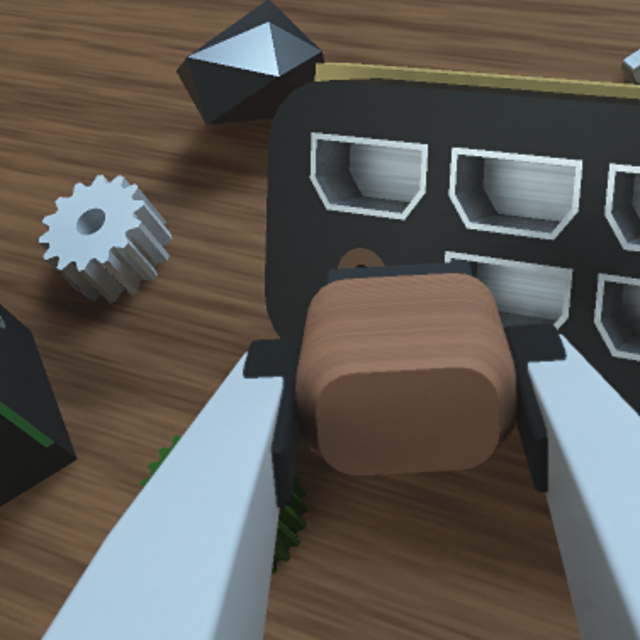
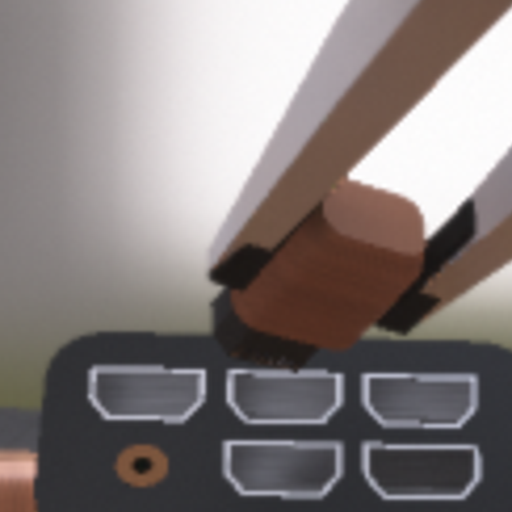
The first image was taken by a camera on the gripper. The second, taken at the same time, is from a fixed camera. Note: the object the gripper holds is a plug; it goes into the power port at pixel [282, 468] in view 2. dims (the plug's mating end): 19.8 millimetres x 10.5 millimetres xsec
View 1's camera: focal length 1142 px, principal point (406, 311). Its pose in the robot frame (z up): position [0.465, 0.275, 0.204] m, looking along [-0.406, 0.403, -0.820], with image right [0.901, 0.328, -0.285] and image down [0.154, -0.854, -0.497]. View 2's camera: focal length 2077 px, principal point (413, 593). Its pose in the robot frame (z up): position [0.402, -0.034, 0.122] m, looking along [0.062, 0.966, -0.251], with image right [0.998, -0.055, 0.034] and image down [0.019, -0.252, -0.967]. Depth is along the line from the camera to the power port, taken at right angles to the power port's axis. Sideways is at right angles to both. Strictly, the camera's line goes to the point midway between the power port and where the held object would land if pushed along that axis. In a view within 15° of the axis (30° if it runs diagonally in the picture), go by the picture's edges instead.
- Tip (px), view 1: (400, 299)
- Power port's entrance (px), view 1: (504, 298)
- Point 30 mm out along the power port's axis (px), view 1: (430, 337)
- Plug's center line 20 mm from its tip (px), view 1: (403, 350)
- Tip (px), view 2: (260, 341)
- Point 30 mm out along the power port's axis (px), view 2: (284, 368)
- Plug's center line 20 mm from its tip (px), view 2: (312, 283)
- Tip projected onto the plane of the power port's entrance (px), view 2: (260, 446)
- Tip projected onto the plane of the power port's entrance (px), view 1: (482, 264)
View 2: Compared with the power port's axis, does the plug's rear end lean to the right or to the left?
Right
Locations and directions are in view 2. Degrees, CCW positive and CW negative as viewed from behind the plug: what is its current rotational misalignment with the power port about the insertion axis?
5°
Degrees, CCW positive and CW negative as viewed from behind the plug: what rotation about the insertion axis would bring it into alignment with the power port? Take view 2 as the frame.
-5°
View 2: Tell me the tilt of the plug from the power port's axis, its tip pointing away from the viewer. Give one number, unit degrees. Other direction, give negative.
6
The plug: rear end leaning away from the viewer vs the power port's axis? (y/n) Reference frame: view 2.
No
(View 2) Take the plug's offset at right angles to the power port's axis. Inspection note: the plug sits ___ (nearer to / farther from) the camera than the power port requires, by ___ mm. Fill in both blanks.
Farther from, 5.3 mm
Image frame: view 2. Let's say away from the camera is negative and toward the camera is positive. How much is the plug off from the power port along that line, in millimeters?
-5.3 mm
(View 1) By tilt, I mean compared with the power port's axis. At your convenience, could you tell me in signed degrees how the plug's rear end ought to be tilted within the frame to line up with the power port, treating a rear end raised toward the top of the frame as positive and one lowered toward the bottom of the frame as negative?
+18°
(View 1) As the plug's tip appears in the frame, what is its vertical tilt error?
Tip tilted up
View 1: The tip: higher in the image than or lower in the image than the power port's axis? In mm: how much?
6.8 mm higher
